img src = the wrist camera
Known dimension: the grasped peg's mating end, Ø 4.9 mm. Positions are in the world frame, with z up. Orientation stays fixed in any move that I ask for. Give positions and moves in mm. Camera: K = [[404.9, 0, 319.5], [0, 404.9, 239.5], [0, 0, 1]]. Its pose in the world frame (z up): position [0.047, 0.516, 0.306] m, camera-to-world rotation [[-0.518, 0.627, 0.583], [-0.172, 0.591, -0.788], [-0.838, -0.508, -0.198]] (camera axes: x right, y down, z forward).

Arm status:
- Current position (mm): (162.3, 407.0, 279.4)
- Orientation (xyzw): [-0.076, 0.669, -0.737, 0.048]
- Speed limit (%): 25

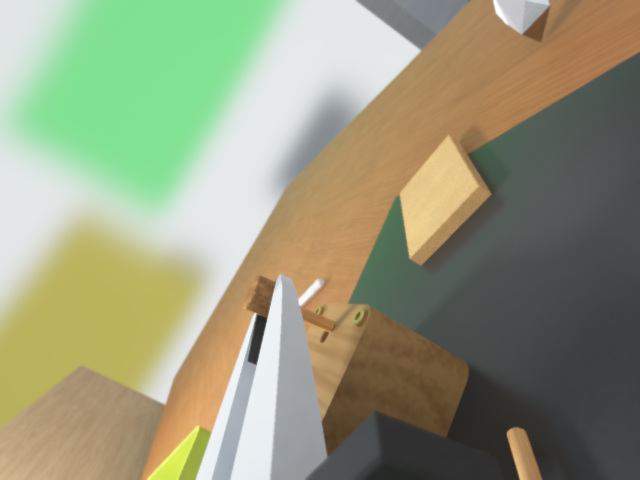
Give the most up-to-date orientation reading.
[-0.076, 0.669, -0.737, 0.048]
